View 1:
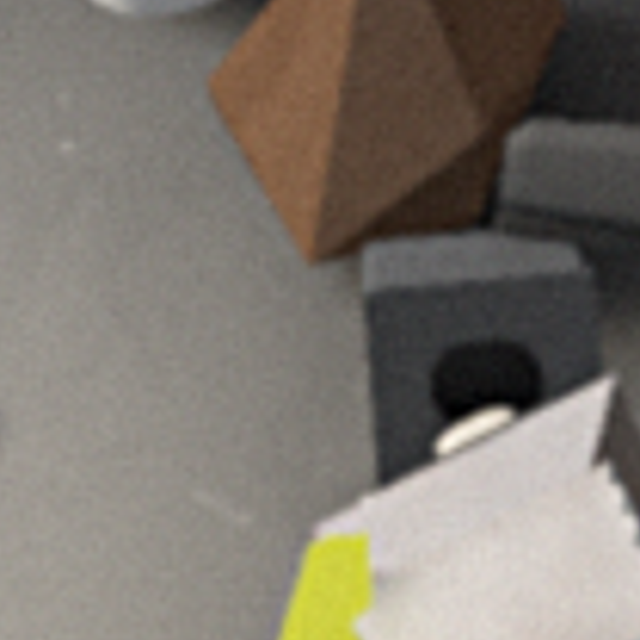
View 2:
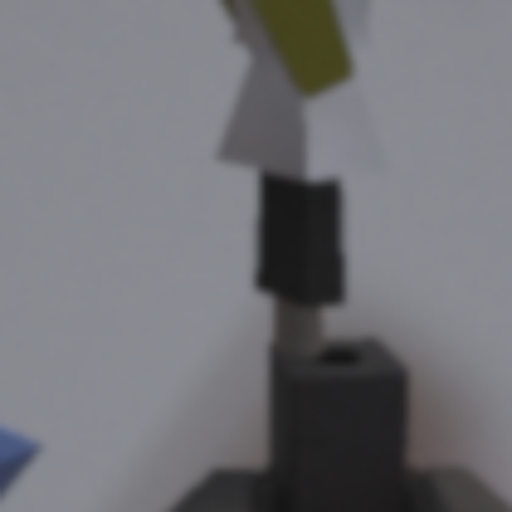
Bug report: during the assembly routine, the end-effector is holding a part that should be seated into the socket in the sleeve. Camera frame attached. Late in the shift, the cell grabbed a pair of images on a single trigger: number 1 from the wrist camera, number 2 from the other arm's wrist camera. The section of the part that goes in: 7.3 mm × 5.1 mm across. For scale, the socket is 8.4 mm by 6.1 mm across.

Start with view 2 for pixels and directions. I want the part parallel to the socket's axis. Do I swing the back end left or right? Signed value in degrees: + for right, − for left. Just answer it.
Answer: 0
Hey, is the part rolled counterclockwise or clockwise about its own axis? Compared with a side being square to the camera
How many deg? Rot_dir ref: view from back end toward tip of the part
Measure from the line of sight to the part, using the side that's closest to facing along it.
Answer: Can't tell exactly from this view: somewhere between 22 degrees counterclockwise and 60 degrees counterclockwise. A closer look or another angle would help.
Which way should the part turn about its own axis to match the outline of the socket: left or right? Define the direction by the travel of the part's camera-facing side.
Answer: left
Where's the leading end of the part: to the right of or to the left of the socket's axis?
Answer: left
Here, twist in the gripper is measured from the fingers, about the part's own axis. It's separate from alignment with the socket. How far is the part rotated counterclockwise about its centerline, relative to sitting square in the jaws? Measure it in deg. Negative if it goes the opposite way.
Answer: 21
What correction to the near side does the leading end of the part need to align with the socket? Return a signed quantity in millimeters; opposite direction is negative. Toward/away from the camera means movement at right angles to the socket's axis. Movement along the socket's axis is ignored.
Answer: 0
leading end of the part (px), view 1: [485, 454]
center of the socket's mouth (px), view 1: [486, 384]
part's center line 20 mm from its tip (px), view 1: [501, 527]
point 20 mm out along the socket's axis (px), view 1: [502, 447]
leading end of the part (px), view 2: [299, 348]
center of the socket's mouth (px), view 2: [336, 356]
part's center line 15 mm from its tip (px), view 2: [299, 226]
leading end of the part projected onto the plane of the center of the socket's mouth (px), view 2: [299, 357]
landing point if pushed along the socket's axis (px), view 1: [484, 450]
